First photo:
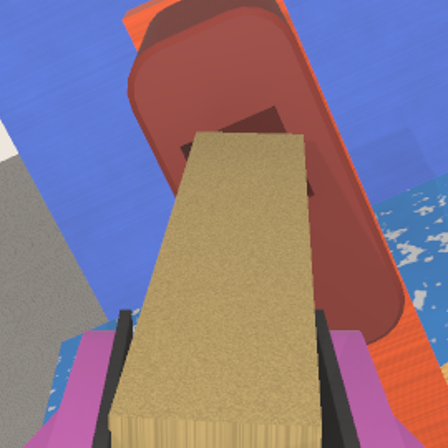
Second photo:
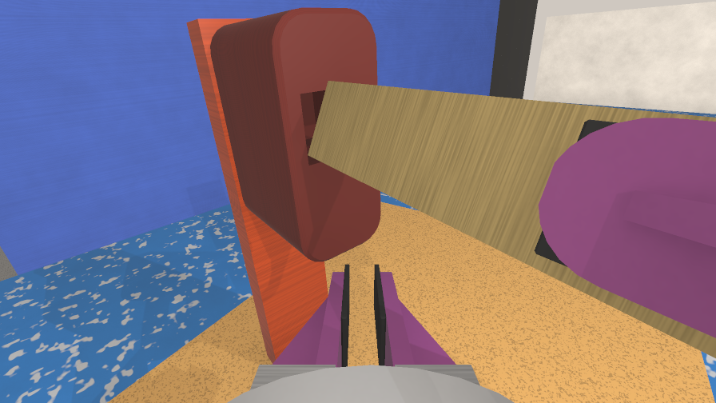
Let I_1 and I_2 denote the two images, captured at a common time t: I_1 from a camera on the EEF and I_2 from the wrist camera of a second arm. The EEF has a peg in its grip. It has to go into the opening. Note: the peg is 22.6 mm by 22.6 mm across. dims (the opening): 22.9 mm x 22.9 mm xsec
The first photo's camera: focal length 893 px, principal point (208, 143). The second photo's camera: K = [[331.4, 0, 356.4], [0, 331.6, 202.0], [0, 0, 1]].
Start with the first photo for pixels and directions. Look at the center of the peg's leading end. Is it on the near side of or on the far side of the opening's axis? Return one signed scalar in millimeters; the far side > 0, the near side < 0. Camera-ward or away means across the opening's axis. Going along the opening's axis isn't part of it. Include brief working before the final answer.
The first photo: leading end at (248, 182), opening at (247, 171)
The second photo: leading end at (347, 128), opening at (334, 125)
Let g be the gap along the axis, d the offset away from the first photo's camera, and s the offset to the right in the first photo
s ≈ -0.1 mm
In the first photo it looks 2.5 mm out along the axis: 0.32 g + 0.95 d = 2.5
In the second photo it looks 4.5 mm out along the axis: 0.59 g + 0.06 d + 0.81 s = 4.5
Solving: g = 7.8 mm, d = 0.0 mm
Answer: 0.0
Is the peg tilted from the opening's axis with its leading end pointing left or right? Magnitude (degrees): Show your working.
Leading end at (248, 182)
50 mm back along its center line: (237, 293)
If it were straight, that would be at (262, 284)
The difference has a component of 26.3 px left
At about 6.18 px/mm, that's 26.3 / 6.18 = 4.3 mm
Its back end leans asin(4.3 / 50) = 5° that way, so its leading end points right
Answer: Right, 5°
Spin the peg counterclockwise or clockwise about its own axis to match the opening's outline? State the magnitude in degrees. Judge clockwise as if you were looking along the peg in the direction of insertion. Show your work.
Across its leading end, its midline runs from (196, 181) to (301, 184)
Matched to the opening, that would run from (201, 201) to (297, 163)
So it's rolled about 24° clockwise
Answer: Counterclockwise, 24°
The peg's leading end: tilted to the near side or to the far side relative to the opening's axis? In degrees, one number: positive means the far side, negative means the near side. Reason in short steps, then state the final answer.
Leading end at (248, 182)
50 mm back along its center line: (237, 293)
If it were straight, that would be at (262, 284)
The difference has a component of 5.8 px to the far side
At about 5.63 px/mm, that's 5.8 / 5.63 = 1.0 mm
Its back end leans asin(1.0 / 50) = 1° that way, so its leading end points to the near side
Answer: -1
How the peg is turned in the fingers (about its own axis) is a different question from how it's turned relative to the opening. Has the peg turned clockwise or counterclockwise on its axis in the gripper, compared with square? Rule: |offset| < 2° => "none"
none
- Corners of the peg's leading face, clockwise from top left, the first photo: (196, 131), (303, 134), (300, 232), (196, 229)
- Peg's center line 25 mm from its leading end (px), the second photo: (398, 143)
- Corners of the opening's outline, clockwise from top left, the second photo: (300, 93), (358, 85), (362, 150), (308, 165)
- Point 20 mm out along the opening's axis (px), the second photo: (373, 134)
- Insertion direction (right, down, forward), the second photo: [-0.62, -0.31, 0.72]
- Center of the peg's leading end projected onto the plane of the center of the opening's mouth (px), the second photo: (333, 125)
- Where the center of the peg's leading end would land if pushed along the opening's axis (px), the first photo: (247, 171)
